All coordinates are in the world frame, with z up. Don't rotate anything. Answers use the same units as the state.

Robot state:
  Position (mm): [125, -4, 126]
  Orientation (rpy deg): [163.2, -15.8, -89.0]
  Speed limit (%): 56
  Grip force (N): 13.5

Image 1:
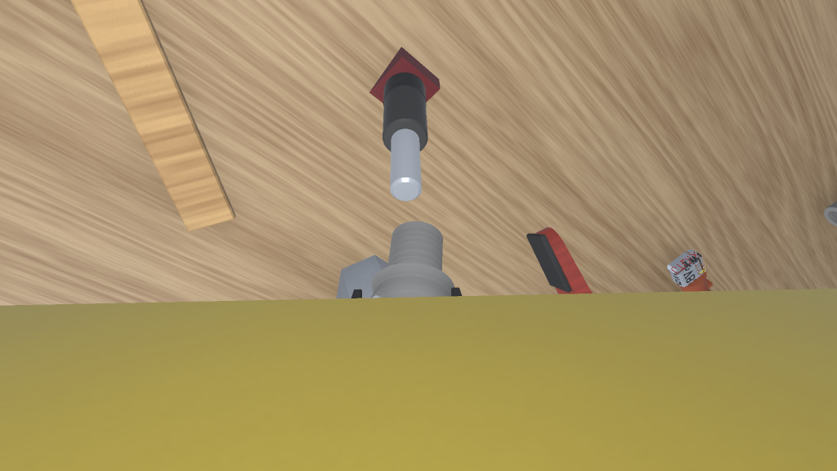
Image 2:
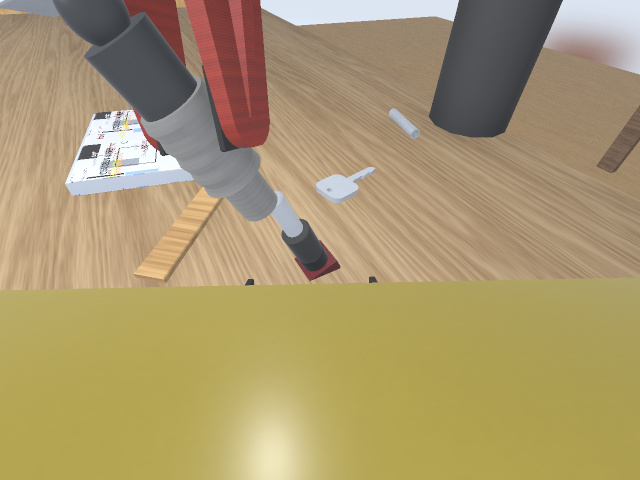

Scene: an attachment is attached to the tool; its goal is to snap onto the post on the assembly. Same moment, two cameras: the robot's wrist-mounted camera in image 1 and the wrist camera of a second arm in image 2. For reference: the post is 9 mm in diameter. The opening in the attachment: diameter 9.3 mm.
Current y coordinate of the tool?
-4 mm
